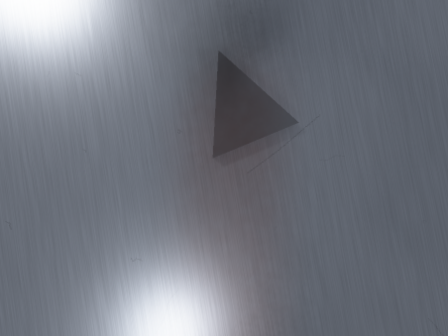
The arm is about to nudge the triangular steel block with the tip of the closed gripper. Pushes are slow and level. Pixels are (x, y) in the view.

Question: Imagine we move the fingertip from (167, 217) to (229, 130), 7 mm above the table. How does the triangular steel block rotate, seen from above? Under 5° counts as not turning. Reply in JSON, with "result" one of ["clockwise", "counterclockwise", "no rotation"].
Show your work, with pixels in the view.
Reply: In the view, it goes mostly up.
The center of mass is at (243, 110).
The push's line passes through the center of mass.
Pushing up, through the center of mass, slides it with almost no turn.
Answer: {"result": "no rotation"}
